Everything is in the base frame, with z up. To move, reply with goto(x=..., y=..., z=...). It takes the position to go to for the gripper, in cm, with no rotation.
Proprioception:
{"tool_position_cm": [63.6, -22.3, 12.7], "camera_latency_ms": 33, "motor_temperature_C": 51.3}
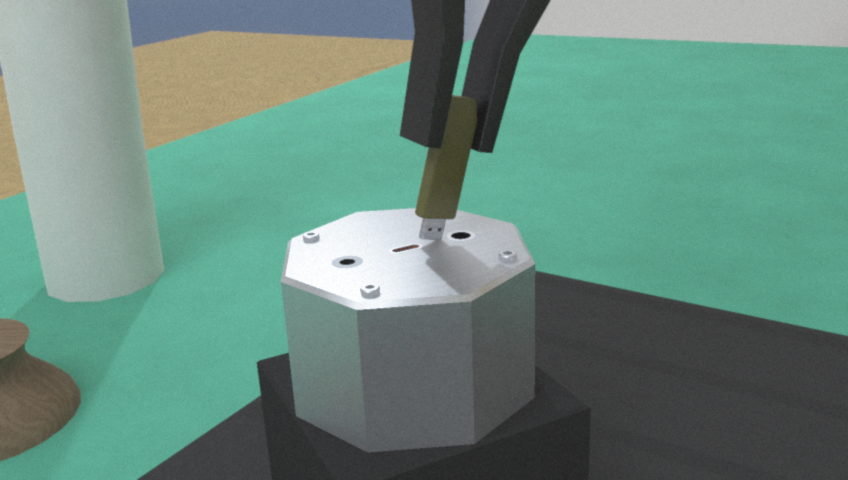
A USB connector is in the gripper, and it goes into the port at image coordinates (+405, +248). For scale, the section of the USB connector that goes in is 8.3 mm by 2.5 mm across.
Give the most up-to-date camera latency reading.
33 ms
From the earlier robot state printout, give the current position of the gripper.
[63.6, -22.3, 12.7]
